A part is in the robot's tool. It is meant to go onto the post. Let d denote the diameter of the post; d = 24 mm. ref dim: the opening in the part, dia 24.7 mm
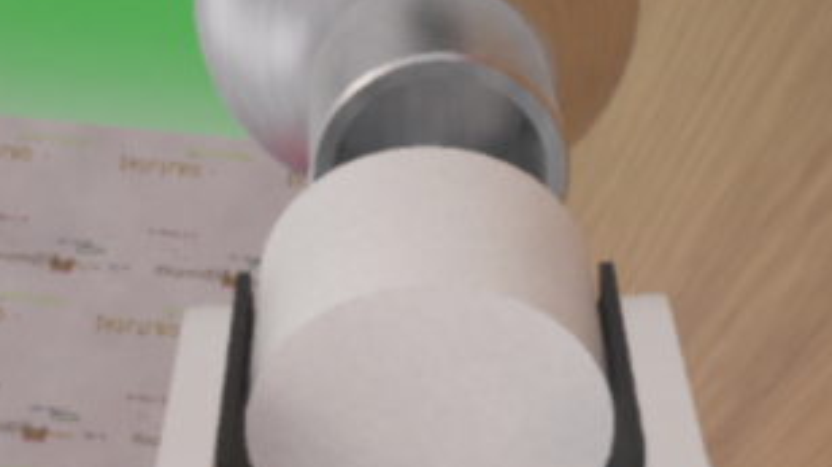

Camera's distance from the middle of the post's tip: 17.0 cm
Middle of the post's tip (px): (440,176)
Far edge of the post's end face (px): (451,285)
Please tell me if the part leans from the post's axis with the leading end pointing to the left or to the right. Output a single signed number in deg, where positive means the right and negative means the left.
+2
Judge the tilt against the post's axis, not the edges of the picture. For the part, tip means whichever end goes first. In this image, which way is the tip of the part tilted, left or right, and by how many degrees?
Right, 2 degrees
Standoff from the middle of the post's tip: 10.9 mm
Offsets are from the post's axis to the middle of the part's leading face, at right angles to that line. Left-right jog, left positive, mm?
-2.3 mm
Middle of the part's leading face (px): (425,284)
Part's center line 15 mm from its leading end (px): (428,397)
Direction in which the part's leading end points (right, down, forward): [-0.01, -0.51, 0.86]
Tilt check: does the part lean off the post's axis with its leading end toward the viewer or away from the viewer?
Toward
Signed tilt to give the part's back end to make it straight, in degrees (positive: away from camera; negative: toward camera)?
-7°
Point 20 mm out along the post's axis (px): (453,284)
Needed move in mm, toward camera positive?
4.8 mm
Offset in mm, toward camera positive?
-4.8 mm
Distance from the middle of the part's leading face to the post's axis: 5.4 mm
